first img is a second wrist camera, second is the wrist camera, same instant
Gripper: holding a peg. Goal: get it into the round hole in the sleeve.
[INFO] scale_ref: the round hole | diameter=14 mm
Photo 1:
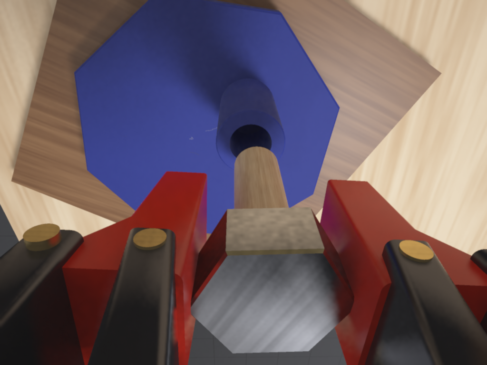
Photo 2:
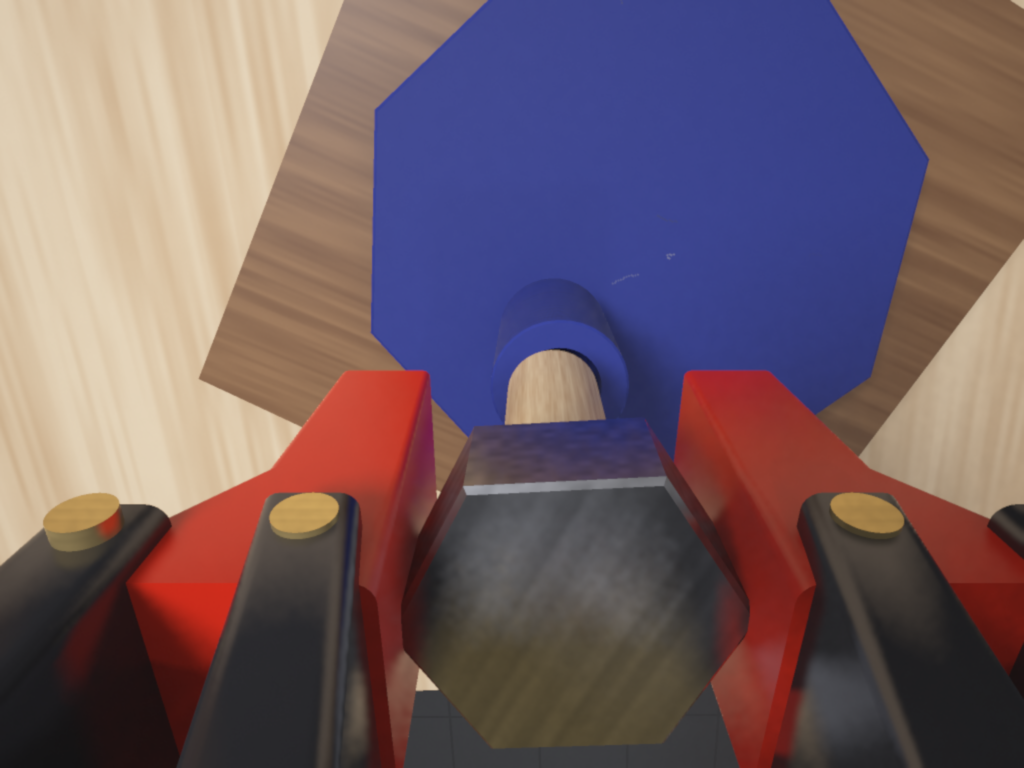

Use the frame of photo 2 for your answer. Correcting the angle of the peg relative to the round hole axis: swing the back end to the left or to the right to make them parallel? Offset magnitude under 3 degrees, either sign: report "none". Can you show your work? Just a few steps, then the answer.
Tip at [552, 392]
50 mm back along its center line: [569, 610]
If it were straight, that would be at [570, 596]
The difference has a component of 2.5 px to the left
At about 12.0 px/mm, that's 2.5 / 12.0 = 0.2 mm
Its back end leans asin(0.2 / 50) = 0° that way
=> none
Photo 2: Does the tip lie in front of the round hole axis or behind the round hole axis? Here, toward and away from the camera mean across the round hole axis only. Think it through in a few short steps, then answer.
Photo 2: tip at [552, 392], round hole at [559, 388]
Photo 1: tip at [256, 166], round hole at [250, 144]
Let g be the gap along the axis, d the offset away from photo 2's camera, and s the offset to the right in photo 2
s ≈ -1.2 mm
In photo 2 it looks 0.6 mm out along the axis: 0.33 g + 0.94 d + 0.01 s = 0.6
In photo 1 it looks 7.1 mm out along the axis: 0.44 g - 0.9 d - 0.02 s = 7.1
Solving: g = 10.1 mm, d = -2.9 mm
=> In front
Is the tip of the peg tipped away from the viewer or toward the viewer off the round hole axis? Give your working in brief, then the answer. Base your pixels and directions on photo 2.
If it were straight, the peg would be seen about 20° from end-on
It's seen about 21° from end-on
Its back end leans 21 - 20 = 1° away from the viewer, so its tip points toward the viewer
=> Toward
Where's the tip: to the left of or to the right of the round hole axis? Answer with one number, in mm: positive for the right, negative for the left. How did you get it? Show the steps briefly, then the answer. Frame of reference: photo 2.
Tip at [552, 392], round hole at [559, 388]
Gap along the axis ≈ 10.0 mm
Pushed straight in, it lands at [550, 372]
Its miss has a component of 7.2 px to the left
Scale that way ≈ 6.03 px/mm
Offset = 7.2 / 6.03 = 1.2 mm
=> -1.2
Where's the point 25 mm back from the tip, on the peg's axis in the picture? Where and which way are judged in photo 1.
[261, 214]
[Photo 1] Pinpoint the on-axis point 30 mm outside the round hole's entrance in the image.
[255, 195]
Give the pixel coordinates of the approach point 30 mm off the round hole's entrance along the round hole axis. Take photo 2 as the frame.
[569, 467]
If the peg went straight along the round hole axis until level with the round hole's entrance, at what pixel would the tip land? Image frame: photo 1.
[254, 151]
